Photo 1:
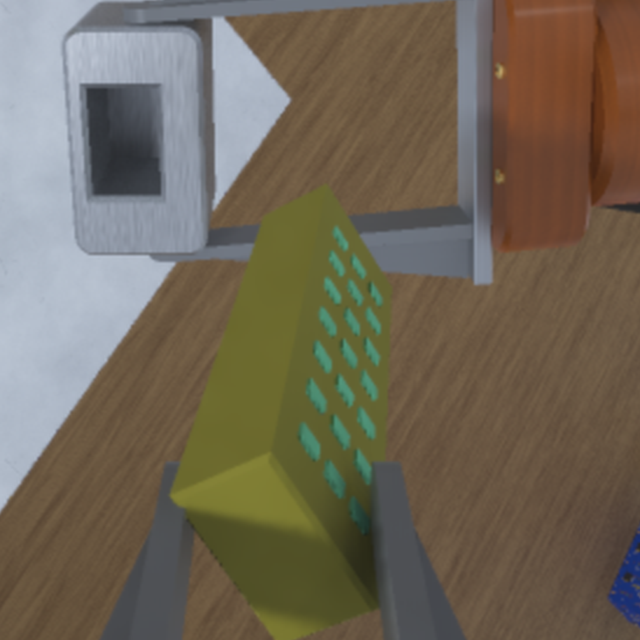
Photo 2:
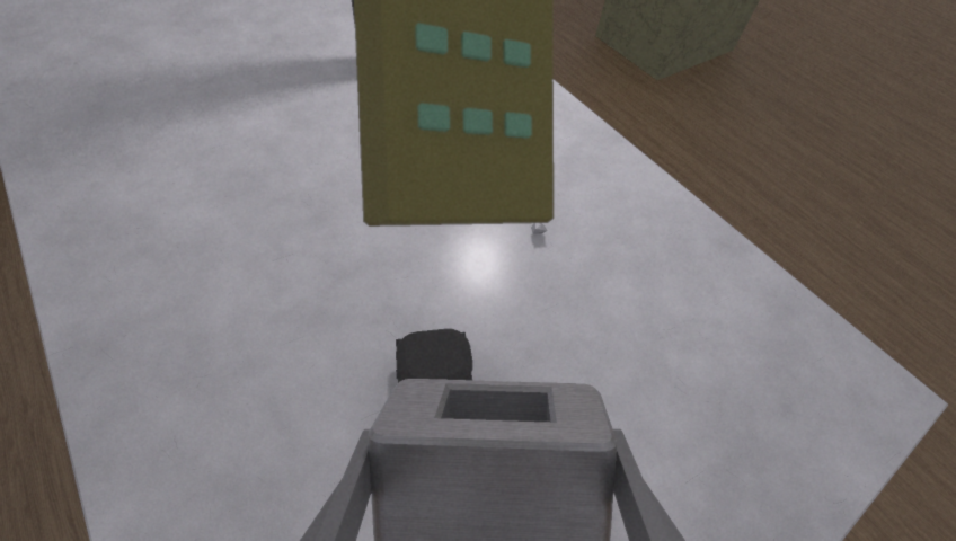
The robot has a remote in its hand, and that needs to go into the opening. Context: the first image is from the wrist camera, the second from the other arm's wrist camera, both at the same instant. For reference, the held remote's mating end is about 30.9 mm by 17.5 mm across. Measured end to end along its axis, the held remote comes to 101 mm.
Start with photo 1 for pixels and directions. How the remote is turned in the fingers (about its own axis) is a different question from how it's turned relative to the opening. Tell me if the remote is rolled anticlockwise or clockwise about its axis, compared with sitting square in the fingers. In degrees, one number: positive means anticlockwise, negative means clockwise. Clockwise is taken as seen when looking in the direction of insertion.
+31
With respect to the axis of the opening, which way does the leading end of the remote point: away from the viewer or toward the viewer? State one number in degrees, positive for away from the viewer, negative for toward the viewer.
-3
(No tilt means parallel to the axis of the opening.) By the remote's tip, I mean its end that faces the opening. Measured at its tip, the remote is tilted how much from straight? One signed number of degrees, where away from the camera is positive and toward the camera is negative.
-3°
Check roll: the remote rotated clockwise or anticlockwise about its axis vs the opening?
anticlockwise
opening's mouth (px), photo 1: (123, 144)
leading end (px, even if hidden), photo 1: (328, 249)
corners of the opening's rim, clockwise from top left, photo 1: (84, 89), (156, 89), (160, 197), (91, 197)
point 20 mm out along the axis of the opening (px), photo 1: (112, 166)
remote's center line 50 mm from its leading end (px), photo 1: (308, 363)
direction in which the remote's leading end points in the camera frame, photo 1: [0.12, -0.33, 0.94]
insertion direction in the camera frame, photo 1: [0.00, -0.30, 0.95]
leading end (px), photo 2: (458, 224)
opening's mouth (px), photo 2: (496, 401)
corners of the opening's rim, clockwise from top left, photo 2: (449, 385), (547, 388), (551, 419), (440, 415)
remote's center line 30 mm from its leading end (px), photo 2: (454, 57)
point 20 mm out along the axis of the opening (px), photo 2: (497, 344)
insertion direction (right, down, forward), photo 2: [-0.01, 0.98, 0.21]
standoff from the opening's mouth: 66 mm
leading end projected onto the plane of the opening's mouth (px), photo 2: (461, 532)
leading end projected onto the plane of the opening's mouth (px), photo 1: (319, 159)
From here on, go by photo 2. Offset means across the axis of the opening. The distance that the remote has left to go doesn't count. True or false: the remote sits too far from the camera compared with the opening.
False
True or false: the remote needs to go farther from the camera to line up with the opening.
True
